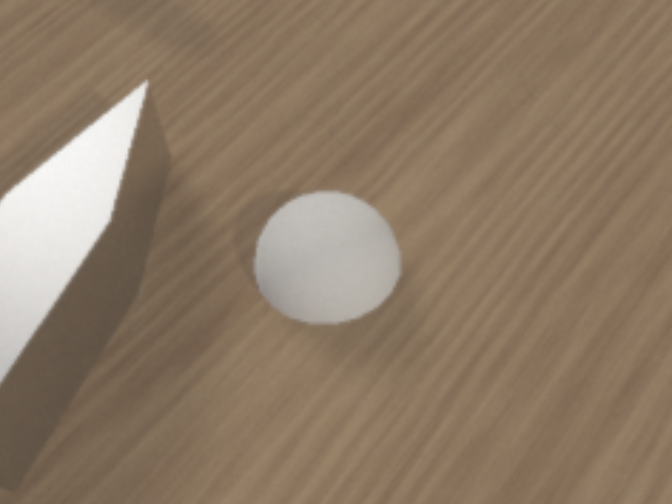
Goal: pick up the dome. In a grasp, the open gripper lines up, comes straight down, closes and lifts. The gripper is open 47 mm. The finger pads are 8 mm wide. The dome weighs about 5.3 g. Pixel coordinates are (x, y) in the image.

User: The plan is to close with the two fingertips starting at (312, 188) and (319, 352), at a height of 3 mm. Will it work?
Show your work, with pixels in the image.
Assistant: Way in: clear.
The fingers overlap it by 13 mm from their tips.
Width at the pads: 31 mm
Once gripped, the pads press on it about 15° from head-on.
Weight: about 5.3 g
Center of mass: (325, 247), 3 mm horizontally from the middle of where it's gripped
The pads can hold that.
Answer: Yes
